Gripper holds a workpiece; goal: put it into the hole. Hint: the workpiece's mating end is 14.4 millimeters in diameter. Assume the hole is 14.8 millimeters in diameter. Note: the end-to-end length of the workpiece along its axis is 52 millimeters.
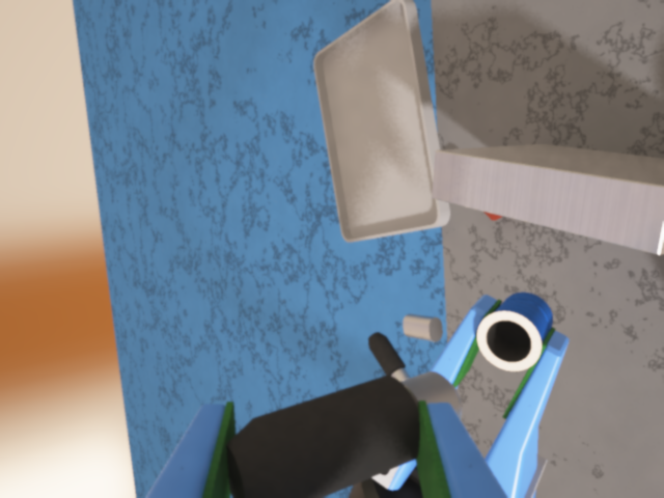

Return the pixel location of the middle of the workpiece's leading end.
[447, 399]

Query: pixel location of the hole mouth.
[508, 341]

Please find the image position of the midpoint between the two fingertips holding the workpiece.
[326, 429]

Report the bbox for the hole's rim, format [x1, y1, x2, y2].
[485, 320, 531, 362]

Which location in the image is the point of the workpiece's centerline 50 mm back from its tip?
[244, 473]

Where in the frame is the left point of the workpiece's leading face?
[433, 389]

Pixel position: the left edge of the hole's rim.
[485, 336]

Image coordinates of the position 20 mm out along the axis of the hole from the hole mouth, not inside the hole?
[489, 367]

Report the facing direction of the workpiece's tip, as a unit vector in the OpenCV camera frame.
[0.87, -0.17, 0.46]

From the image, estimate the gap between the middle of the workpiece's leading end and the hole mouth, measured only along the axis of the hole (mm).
60.6 mm

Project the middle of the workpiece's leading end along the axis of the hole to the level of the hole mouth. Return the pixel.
[516, 310]

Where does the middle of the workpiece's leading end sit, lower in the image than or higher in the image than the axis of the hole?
higher

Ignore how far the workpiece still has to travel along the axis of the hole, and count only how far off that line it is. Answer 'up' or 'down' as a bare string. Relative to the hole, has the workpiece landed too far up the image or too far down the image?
up

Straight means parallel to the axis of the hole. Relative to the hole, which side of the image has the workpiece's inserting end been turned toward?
Right

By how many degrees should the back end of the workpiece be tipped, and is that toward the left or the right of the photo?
29°, toward the right.
